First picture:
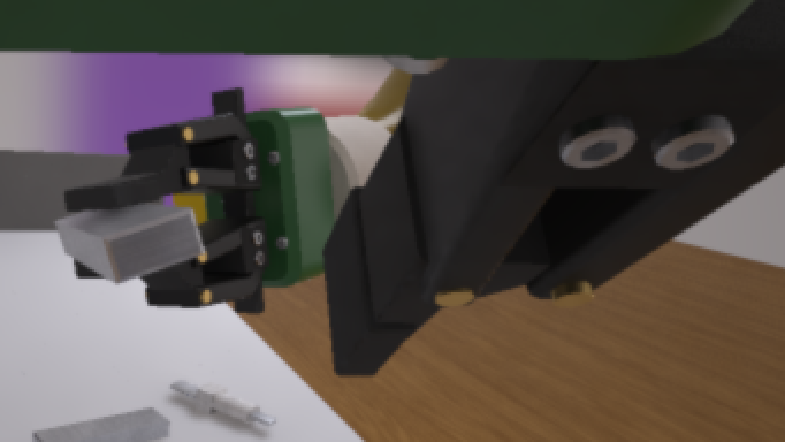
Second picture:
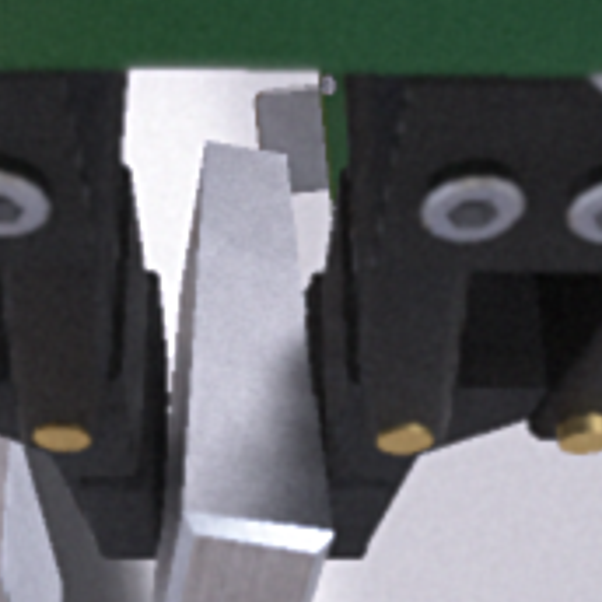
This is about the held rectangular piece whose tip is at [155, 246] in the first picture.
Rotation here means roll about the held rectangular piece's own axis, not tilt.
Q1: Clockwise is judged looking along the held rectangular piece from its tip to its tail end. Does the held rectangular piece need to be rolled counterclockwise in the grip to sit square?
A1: No
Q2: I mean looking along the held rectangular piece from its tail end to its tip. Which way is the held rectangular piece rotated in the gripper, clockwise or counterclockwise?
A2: Clockwise
